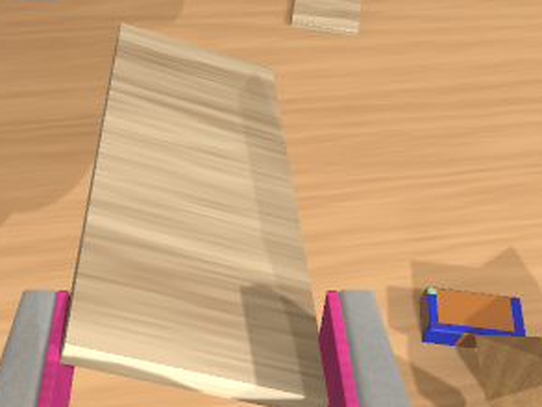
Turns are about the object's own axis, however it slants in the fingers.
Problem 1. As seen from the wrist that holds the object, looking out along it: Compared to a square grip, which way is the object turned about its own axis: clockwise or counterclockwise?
Clockwise

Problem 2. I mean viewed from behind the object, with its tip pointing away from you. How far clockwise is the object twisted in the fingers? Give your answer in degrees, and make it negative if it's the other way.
19
